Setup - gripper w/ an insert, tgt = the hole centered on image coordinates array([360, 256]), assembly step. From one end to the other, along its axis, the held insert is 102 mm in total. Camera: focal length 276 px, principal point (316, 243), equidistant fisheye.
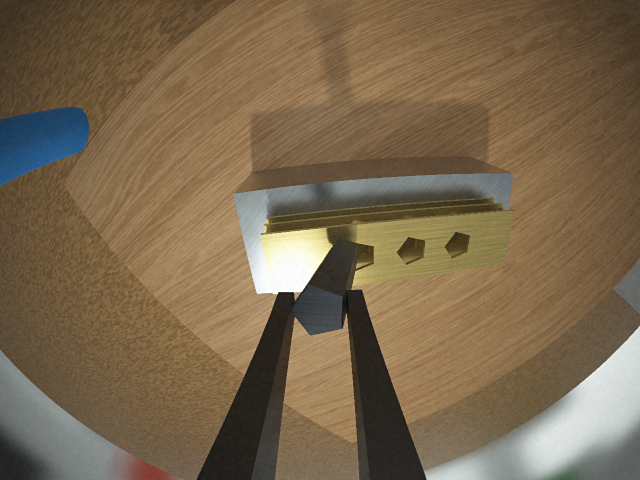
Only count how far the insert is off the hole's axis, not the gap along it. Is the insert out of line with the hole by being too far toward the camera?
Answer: Yes
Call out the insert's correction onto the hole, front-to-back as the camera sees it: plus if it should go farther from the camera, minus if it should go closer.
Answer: +13.5 mm
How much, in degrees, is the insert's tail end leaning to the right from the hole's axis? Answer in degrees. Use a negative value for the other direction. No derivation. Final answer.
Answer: -8
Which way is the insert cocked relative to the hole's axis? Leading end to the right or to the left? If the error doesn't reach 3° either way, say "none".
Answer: right
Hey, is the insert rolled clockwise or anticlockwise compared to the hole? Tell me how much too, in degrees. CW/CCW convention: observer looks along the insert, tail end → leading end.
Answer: 3° clockwise
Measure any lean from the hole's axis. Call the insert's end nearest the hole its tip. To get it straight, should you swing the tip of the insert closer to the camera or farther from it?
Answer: closer
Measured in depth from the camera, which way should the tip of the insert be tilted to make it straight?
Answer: Toward the camera
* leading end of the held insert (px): (344, 252)
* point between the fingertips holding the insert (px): (320, 299)
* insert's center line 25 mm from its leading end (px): (340, 261)
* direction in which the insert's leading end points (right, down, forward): [0.20, -0.20, 0.96]
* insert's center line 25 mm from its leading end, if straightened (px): (348, 270)
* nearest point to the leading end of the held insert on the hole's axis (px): (362, 262)
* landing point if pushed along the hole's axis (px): (342, 246)
